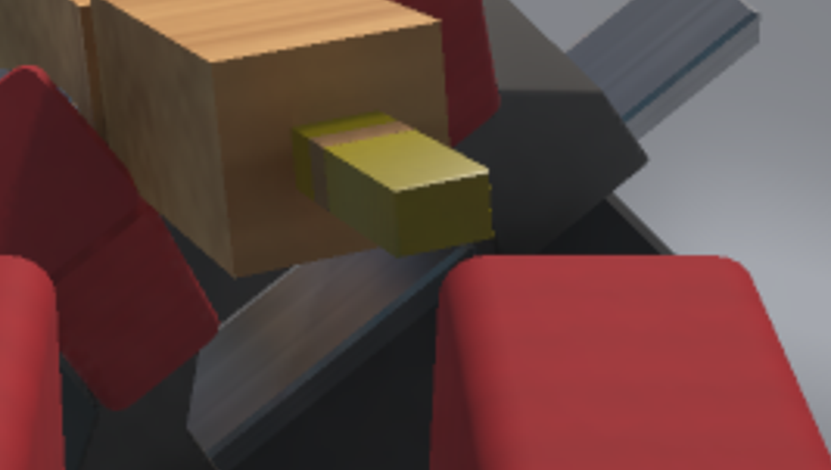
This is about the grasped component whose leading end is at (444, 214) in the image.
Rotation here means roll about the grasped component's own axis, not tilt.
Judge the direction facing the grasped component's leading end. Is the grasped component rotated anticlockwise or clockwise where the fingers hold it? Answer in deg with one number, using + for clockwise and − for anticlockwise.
28

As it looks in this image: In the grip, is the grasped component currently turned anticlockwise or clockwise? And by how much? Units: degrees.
28° clockwise
